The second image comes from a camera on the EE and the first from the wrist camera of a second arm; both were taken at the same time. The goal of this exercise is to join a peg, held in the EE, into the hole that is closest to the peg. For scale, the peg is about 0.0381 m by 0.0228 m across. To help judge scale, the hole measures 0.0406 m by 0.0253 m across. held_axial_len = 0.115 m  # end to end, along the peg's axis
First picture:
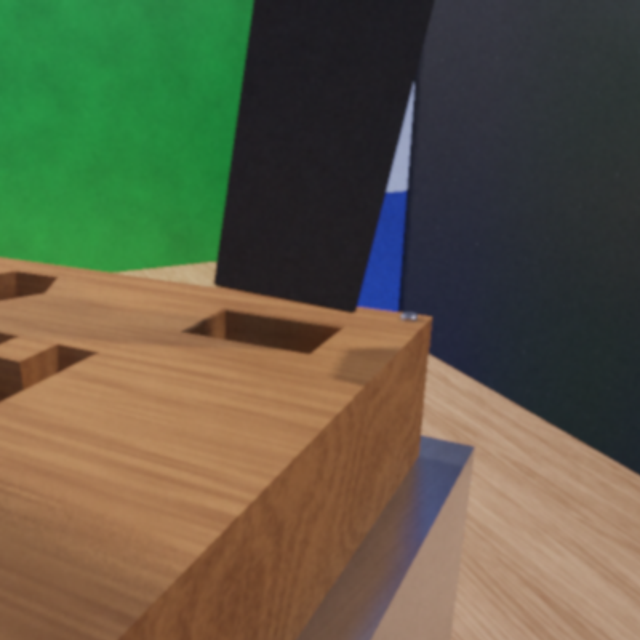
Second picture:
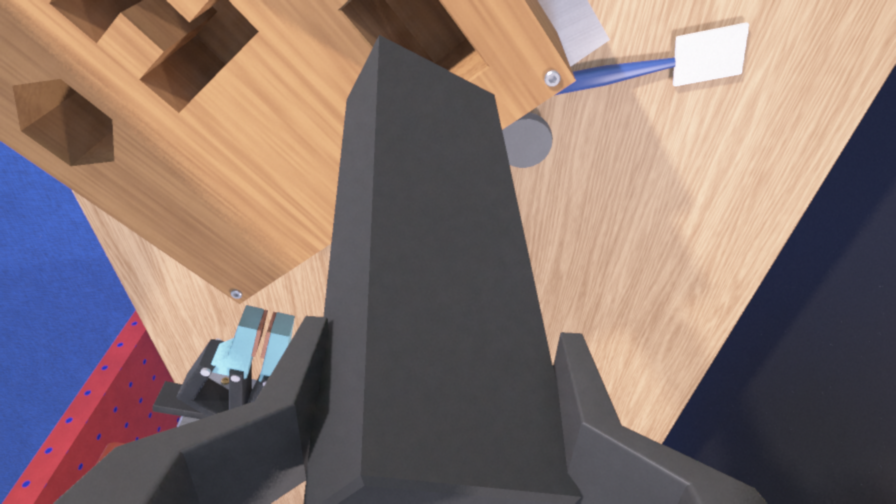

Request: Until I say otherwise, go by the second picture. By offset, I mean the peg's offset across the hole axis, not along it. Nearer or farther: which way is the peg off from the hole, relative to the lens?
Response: Farther
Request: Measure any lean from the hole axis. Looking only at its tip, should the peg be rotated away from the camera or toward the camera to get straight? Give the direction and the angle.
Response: Away from the camera, 8.1°
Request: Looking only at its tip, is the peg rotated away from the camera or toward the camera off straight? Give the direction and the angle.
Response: Toward the camera, 8.1°
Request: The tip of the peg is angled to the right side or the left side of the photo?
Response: It is angled to the left side.
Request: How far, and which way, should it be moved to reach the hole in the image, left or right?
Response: 5.2 mm left
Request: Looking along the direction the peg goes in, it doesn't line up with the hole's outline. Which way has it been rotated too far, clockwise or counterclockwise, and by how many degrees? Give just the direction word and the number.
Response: counterclockwise 20.7
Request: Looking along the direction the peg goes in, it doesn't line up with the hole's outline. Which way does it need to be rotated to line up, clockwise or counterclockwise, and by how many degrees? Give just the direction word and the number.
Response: clockwise 20.7
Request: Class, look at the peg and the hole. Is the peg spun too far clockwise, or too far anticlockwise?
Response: anticlockwise
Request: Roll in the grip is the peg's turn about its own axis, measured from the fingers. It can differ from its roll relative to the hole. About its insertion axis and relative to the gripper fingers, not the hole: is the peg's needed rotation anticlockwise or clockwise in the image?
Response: anticlockwise
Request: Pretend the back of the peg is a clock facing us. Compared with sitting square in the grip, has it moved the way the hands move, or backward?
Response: It has moved the way the hands move, 28.8°.
